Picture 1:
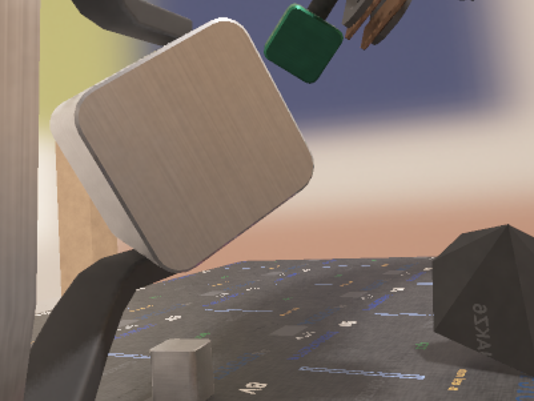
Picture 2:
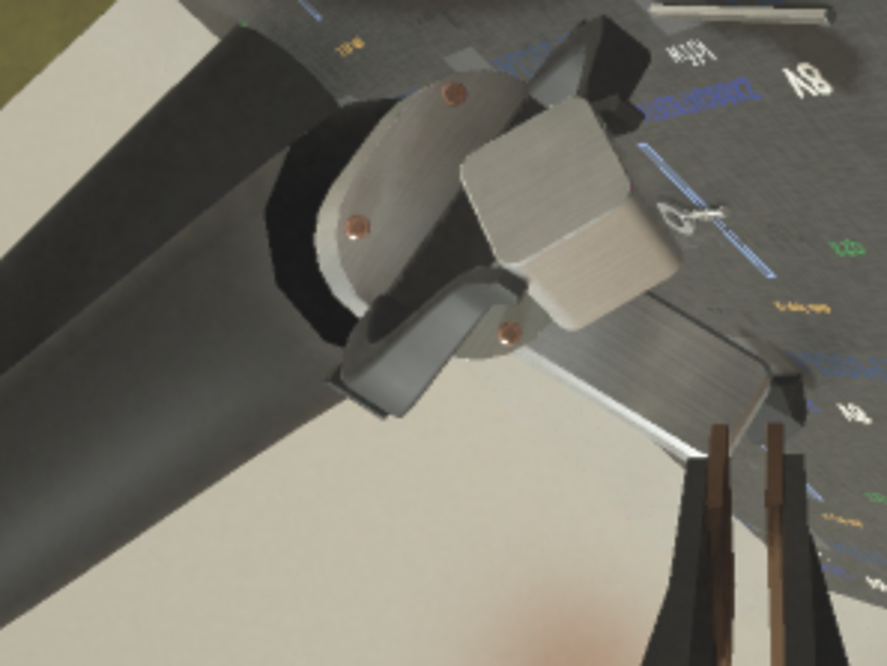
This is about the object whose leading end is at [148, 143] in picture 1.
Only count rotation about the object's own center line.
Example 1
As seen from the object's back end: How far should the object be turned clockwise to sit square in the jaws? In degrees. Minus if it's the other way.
31
